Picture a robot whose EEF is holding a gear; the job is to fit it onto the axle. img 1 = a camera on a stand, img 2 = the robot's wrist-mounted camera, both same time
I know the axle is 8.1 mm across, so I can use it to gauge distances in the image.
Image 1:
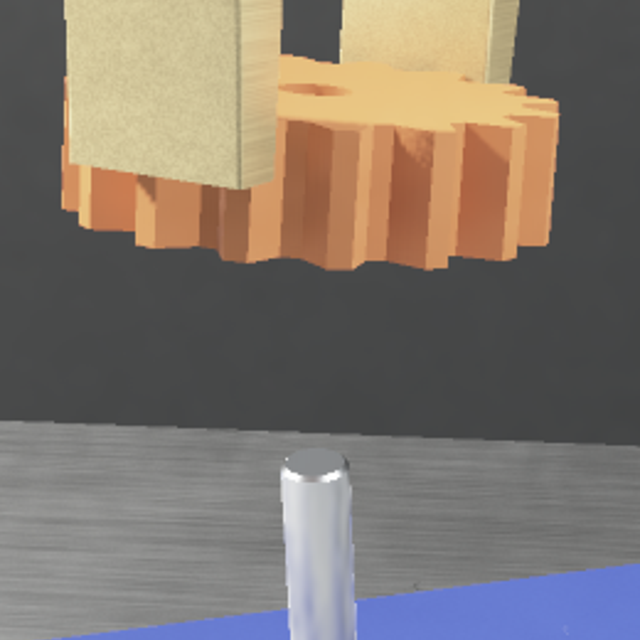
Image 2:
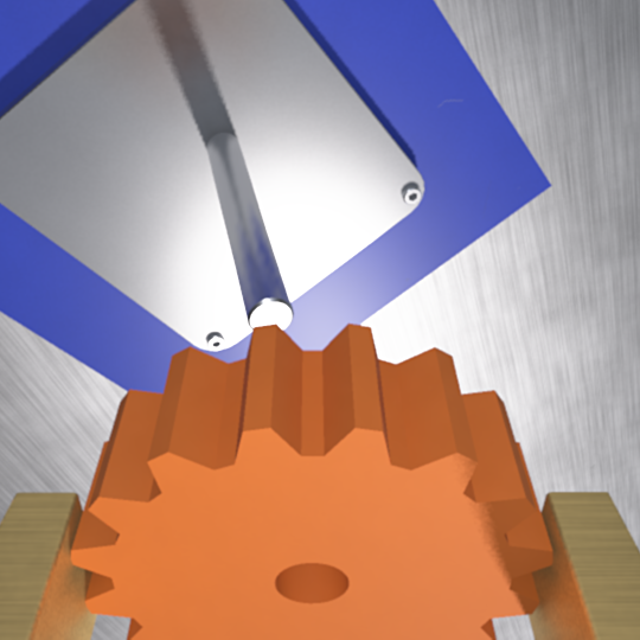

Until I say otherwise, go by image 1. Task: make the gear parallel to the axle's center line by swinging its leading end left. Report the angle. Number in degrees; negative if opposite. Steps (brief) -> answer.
Leading end at (307, 216)
10 mm back along its center line: (312, 127)
If it were straight, that would be at (303, 132)
The difference has a component of 9.5 px right
At about 9.11 px/mm, that's 9.5 / 9.11 = 1.0 mm
Its tail end leans asin(1.0 / 10) = 6° that way, so its leading end points left
=> -6
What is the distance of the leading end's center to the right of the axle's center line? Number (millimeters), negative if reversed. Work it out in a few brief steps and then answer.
Leading end at (307, 216), axle at (314, 462)
Gap along the axis ≈ 31.2 mm
Pushed straight on, it lands at (319, 461)
Its miss has a component of 5.2 px right
Scale that way ≈ 8.51 px/mm
Offset = 5.2 / 8.51 = 0.6 mm
=> 0.6
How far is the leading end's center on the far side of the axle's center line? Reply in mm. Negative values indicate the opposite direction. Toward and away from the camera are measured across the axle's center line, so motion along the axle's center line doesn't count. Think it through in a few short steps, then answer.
Image 1: leading end at (307, 216), axle at (314, 462)
Image 2: leading end at (311, 474), axle at (271, 318)
Let g be the gap along the axis, d the offset away from image 1's camera, and s the offset to the right in image 1
s ≈ 0.6 mm
In image 1 it looks 27.4 mm out along the axis: 0.88 g + 0.48 d = 27.4
In image 2 it looks -0.4 mm across the axis (right is positive): -0.95 d - 0.31 s = -0.4
Solving: g = 31.0 mm, d = 0.2 mm
=> 0.2
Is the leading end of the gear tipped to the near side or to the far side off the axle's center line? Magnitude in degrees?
12° to the near side
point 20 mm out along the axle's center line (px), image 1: (306, 308)
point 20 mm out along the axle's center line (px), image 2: (296, 410)
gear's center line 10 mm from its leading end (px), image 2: (311, 548)
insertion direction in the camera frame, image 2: [-0.23, -0.51, 0.83]
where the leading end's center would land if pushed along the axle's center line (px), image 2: (268, 317)
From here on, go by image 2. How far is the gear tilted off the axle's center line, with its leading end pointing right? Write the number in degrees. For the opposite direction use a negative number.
13
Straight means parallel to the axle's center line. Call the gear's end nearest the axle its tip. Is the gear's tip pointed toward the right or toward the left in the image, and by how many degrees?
Toward the right, 13°
